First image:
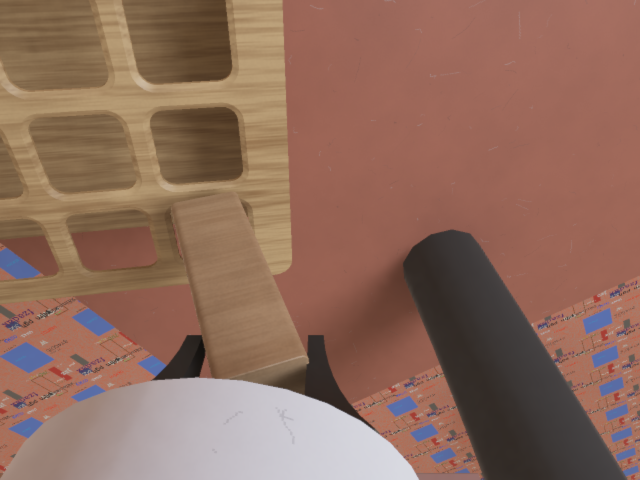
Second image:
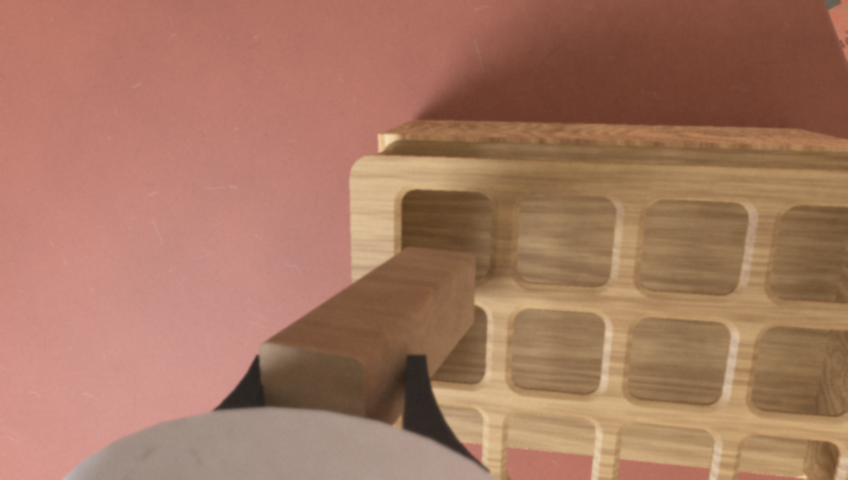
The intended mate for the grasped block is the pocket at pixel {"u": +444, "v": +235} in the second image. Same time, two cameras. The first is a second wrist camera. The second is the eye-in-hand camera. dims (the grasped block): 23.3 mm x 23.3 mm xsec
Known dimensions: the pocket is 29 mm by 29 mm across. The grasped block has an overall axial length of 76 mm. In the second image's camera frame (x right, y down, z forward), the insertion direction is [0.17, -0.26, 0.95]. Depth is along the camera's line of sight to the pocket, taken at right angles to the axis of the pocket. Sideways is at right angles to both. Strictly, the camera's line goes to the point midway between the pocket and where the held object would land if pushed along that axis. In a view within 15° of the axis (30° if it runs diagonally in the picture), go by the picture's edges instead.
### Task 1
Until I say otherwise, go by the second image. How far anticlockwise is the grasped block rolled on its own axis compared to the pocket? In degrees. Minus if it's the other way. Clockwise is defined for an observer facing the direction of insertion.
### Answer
1
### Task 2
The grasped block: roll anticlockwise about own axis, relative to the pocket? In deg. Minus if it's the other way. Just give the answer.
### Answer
1
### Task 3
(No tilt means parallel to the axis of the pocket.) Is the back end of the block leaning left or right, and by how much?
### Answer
Left, 10°
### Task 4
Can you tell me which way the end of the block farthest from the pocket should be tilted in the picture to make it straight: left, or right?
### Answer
Right
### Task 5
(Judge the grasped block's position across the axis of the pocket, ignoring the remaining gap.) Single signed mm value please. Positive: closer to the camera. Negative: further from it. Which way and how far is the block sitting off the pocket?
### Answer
-12.3
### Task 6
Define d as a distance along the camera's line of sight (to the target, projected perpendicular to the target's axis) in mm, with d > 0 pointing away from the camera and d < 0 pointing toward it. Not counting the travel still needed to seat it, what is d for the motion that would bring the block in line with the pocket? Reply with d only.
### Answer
-12.3
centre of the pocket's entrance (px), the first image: [212, 234]
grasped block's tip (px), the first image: [208, 223]
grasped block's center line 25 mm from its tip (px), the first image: [223, 267]
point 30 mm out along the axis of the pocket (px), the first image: [212, 287]
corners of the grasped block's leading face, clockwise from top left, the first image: [169, 203], [236, 189], [243, 240], [181, 254]
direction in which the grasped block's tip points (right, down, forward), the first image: [-0.35, -0.60, 0.72]
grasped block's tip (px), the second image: [438, 285]
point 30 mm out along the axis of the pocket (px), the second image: [430, 264]
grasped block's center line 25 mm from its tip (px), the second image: [408, 314]
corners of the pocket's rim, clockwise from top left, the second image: [400, 189], [492, 192], [488, 282], [400, 276]
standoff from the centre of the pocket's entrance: 10.2 mm
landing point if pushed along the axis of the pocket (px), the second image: [443, 275]
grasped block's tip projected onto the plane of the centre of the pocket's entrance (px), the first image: [208, 207]
